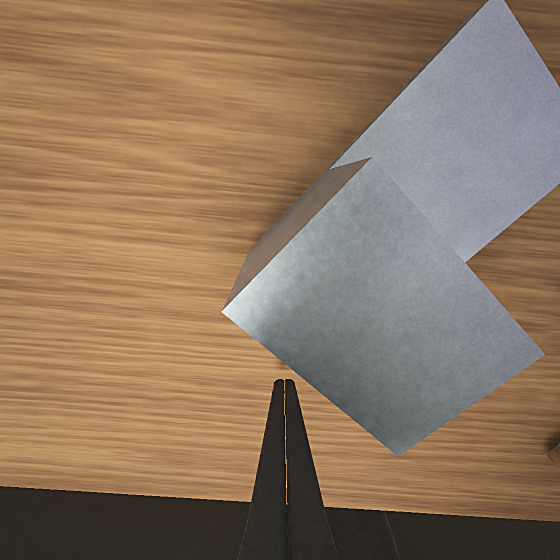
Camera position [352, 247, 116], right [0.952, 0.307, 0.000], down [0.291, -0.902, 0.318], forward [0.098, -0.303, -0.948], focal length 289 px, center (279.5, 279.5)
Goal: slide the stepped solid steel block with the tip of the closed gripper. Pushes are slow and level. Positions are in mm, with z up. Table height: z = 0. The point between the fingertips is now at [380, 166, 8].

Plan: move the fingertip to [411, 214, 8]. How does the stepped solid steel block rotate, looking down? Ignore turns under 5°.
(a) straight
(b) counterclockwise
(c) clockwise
b

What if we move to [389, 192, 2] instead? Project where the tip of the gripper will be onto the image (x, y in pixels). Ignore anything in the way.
[320, 332]

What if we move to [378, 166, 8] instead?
[278, 380]
